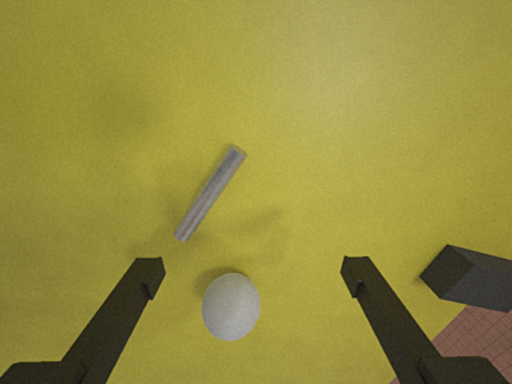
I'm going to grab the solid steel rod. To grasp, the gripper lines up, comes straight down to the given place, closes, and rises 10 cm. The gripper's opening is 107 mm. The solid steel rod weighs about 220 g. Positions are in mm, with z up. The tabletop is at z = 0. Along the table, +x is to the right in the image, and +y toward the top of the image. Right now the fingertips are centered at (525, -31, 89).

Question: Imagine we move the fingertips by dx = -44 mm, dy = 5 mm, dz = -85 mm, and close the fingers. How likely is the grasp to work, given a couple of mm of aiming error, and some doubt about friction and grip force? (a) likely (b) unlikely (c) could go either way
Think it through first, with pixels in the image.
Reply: Open fingertips: (153, 195) and (262, 195)
Their height above the table: 4 mm
Way in: clear.
The fingers overlap it by 14 mm from their tips.
Width at the pads: 30 mm
Once gripped, the pads press on it head-on.
Weight: about 220 g
Center of mass: (207, 196), 2 mm horizontally from the middle of where it's gripped
The pads can hold that.
Answer: a

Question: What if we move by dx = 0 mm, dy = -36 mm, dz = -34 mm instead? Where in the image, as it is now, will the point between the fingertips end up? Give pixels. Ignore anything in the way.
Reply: (253, 265)

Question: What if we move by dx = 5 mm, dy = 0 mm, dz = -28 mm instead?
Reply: (260, 235)

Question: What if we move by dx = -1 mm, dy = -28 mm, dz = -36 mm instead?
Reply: (252, 256)

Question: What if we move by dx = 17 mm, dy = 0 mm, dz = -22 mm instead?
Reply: (278, 240)
